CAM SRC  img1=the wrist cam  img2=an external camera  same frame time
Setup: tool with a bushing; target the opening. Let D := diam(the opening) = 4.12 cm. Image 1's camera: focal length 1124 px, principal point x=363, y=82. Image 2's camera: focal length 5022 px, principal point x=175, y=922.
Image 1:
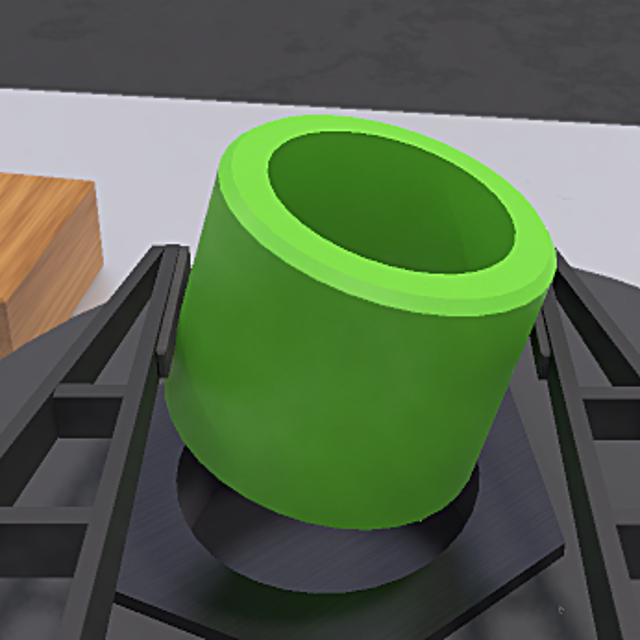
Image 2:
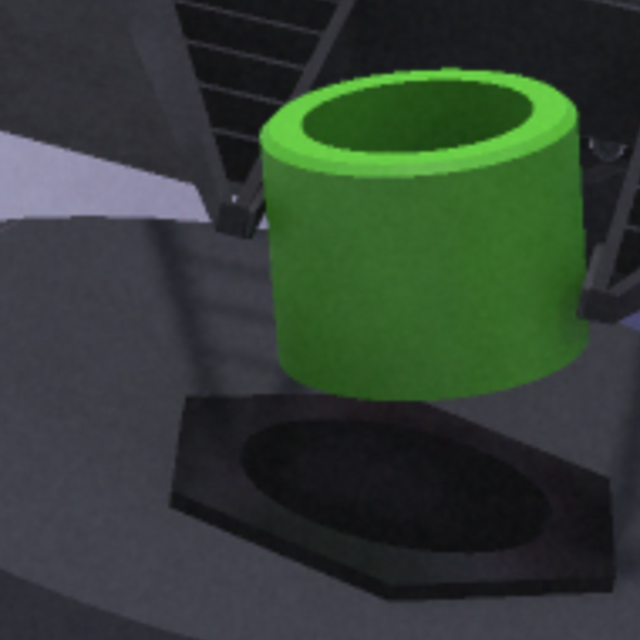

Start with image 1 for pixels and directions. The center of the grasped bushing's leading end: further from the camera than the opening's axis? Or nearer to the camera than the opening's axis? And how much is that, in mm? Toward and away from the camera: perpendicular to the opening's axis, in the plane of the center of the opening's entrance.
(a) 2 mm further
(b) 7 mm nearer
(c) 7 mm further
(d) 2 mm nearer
b
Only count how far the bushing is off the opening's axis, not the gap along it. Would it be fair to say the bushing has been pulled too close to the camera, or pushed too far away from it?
pulled
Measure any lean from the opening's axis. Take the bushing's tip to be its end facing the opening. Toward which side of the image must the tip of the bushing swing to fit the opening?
Right
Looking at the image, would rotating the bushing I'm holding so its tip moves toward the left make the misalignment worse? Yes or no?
Yes
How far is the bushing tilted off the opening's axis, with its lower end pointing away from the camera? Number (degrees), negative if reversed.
-1.2
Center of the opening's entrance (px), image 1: x=328, y=466
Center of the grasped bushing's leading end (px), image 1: x=323, y=402
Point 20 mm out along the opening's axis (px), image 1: x=327, y=349
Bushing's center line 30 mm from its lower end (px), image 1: x=391, y=200
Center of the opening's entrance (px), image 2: x=396, y=484
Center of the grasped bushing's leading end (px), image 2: x=433, y=344
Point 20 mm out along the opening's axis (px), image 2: x=428, y=340
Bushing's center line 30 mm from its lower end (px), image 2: x=417, y=119
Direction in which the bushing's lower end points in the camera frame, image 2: [0.09, 0.89, 0.45]
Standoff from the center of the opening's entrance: 17 mm
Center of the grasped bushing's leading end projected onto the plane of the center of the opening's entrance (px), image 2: x=406, y=466
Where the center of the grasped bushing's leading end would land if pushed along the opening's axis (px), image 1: x=324, y=504
